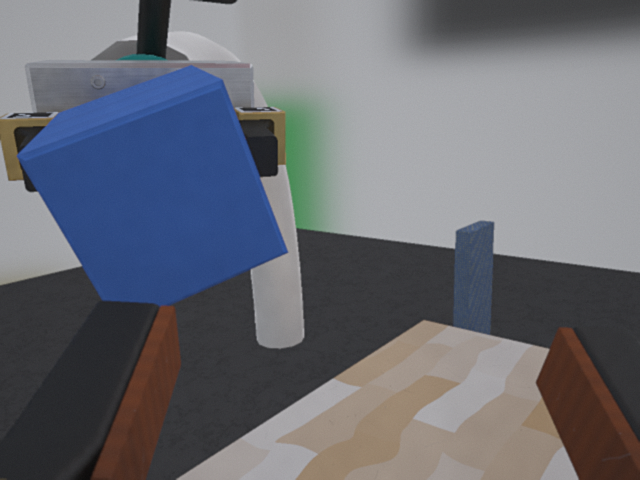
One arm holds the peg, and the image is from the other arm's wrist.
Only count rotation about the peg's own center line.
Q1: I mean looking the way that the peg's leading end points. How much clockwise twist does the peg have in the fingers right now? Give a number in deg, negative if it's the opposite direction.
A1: 19

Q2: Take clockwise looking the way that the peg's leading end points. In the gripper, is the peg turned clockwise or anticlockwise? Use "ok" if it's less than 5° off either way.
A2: clockwise
